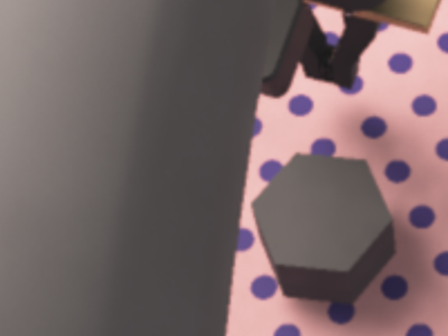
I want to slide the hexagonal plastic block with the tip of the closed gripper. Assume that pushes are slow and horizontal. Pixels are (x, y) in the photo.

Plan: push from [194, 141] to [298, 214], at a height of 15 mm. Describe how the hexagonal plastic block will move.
It slides along with almost no turn.

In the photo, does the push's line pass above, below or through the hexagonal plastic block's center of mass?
Through it
